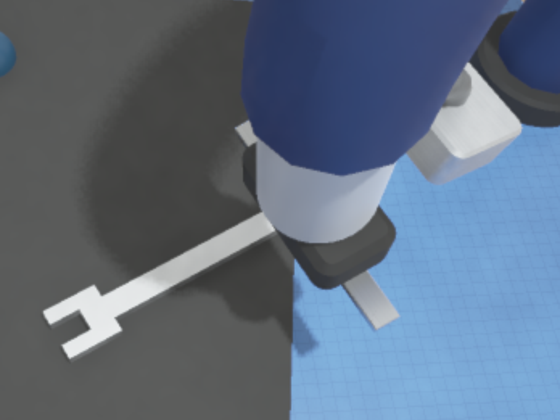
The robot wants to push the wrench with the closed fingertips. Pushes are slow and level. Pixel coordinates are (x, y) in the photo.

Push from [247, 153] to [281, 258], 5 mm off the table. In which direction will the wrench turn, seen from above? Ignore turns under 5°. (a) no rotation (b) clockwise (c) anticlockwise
b
